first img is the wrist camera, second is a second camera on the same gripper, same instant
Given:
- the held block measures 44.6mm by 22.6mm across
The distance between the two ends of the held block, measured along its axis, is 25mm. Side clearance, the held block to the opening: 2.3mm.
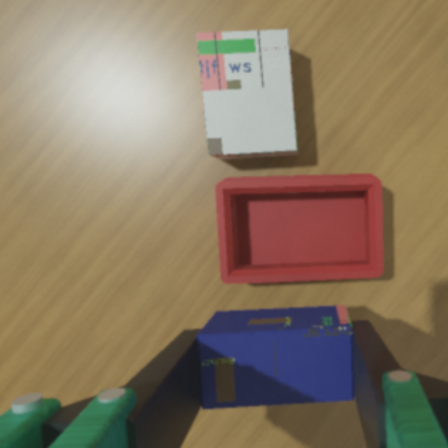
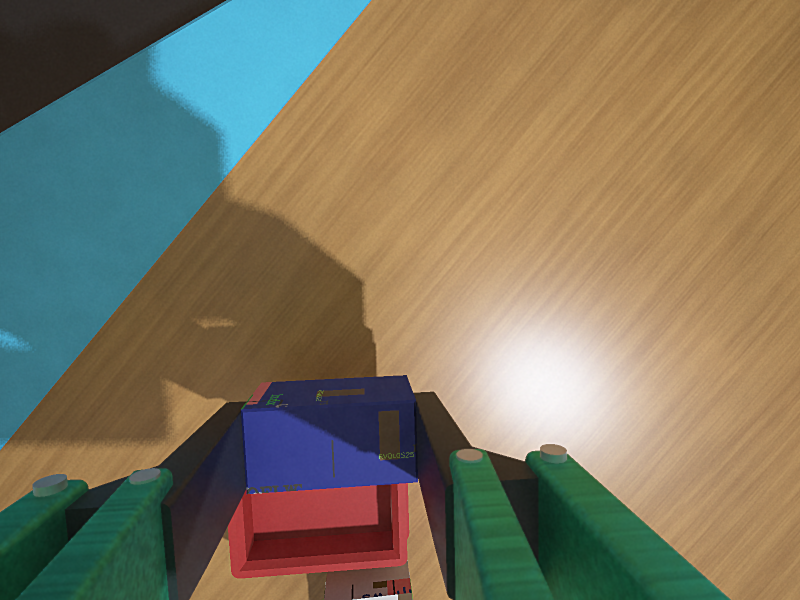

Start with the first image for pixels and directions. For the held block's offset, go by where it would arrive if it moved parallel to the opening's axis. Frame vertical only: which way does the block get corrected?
Toward the top

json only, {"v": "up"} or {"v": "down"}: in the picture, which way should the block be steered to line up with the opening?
{"v": "up"}

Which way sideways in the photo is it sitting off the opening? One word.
left

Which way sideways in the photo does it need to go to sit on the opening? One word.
right
